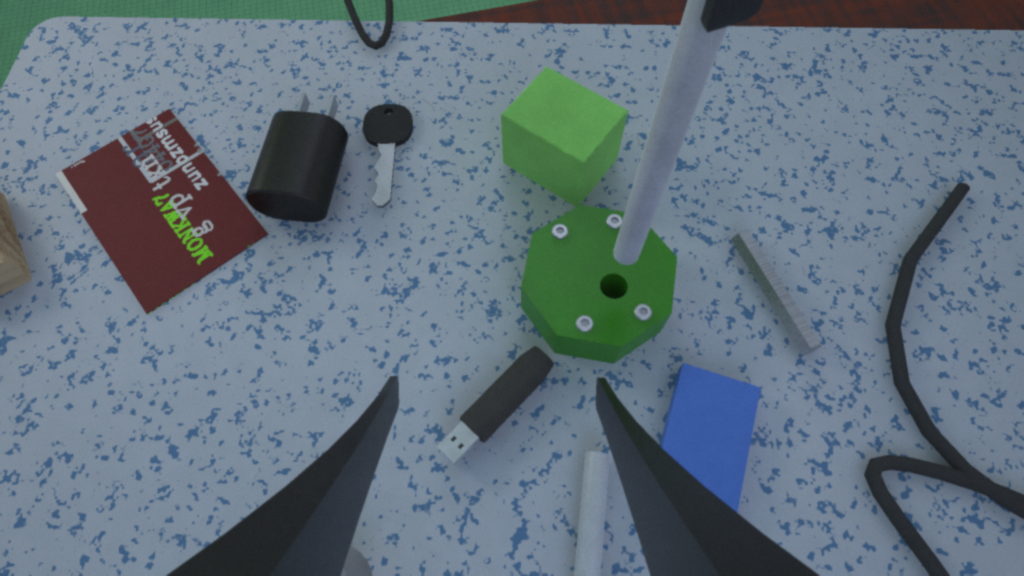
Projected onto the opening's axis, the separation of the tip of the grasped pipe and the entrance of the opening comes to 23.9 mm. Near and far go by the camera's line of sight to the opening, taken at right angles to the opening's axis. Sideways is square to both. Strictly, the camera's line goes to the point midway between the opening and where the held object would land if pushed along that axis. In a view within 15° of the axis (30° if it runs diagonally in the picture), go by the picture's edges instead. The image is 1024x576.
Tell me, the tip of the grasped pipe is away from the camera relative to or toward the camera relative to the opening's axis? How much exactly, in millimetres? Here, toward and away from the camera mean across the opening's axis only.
Away, 0.5 mm
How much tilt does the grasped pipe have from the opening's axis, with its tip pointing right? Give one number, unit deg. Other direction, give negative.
0
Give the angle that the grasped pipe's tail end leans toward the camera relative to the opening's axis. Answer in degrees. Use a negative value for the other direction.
0
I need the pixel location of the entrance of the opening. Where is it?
(613, 286)
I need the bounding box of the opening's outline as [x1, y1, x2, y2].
[599, 273, 627, 298]
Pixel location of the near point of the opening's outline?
(609, 298)
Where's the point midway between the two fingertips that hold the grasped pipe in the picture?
(711, 4)
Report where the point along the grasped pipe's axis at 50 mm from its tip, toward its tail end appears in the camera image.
(659, 155)
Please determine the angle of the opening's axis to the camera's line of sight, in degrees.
26°
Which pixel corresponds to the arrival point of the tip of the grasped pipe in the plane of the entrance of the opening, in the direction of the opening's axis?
(615, 285)
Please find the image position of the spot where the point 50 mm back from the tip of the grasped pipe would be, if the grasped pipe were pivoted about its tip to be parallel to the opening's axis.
(659, 155)
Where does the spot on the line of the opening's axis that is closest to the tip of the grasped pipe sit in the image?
(624, 254)
